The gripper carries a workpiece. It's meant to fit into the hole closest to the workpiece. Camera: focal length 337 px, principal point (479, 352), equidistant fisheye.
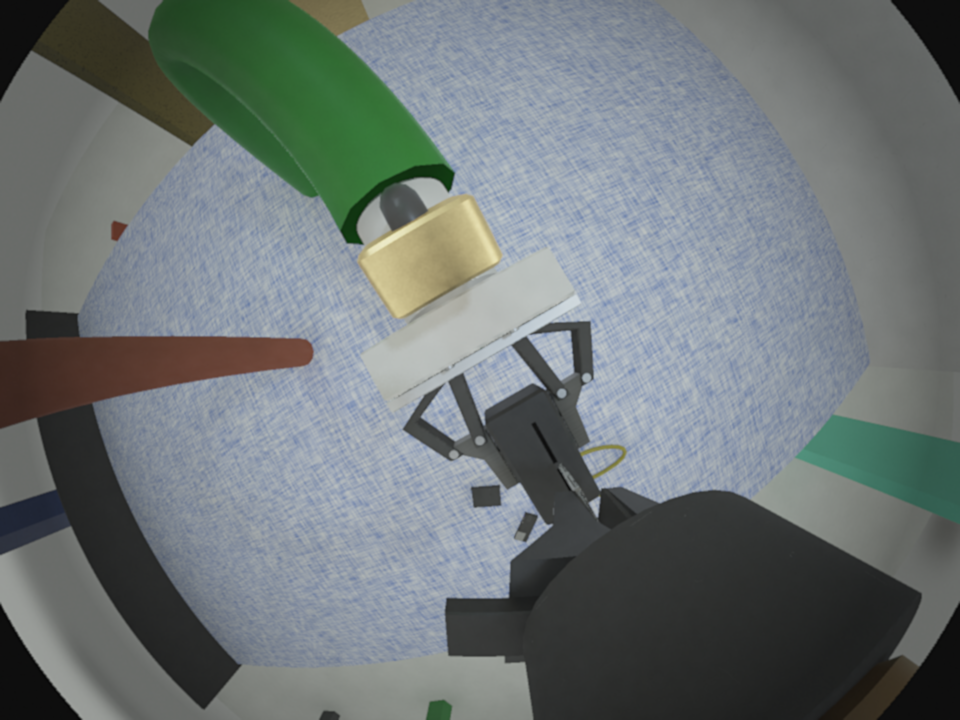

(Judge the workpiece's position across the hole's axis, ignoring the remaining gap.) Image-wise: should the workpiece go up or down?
Down
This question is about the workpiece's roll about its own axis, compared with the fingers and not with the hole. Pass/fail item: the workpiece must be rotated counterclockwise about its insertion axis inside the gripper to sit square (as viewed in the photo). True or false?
False
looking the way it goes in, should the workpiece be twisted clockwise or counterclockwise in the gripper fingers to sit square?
clockwise
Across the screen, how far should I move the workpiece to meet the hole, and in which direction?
1.9 mm to the right
